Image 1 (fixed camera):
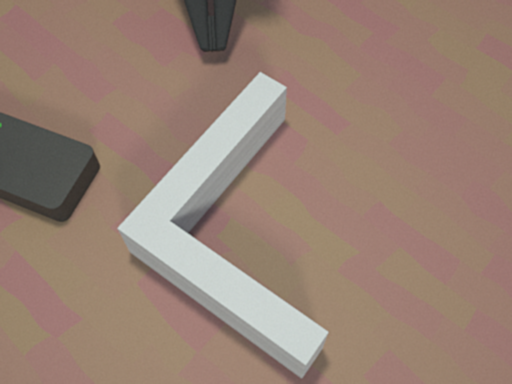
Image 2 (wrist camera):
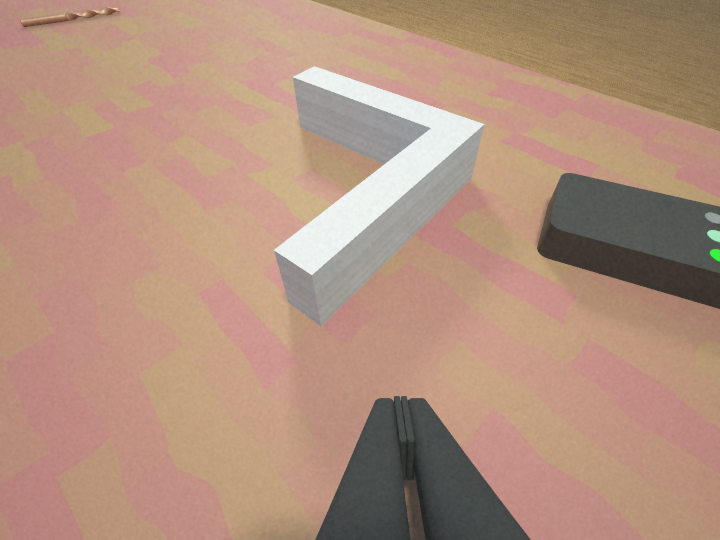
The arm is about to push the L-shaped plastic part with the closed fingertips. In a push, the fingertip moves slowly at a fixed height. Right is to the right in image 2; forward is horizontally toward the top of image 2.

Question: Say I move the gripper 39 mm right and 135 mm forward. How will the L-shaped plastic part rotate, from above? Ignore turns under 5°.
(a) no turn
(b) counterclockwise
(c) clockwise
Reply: b
